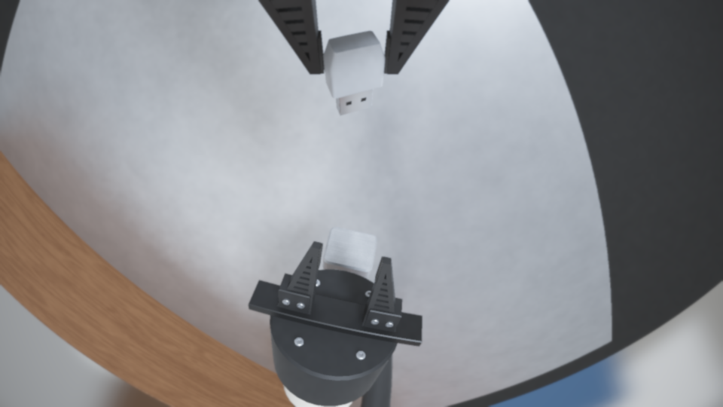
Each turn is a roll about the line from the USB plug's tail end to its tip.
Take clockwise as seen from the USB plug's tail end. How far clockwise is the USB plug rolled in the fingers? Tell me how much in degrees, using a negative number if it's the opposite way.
-19.4

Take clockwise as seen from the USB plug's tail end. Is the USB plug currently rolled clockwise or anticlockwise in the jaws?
anticlockwise

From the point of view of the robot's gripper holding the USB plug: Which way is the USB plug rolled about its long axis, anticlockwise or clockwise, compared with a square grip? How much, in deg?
19.4° anticlockwise
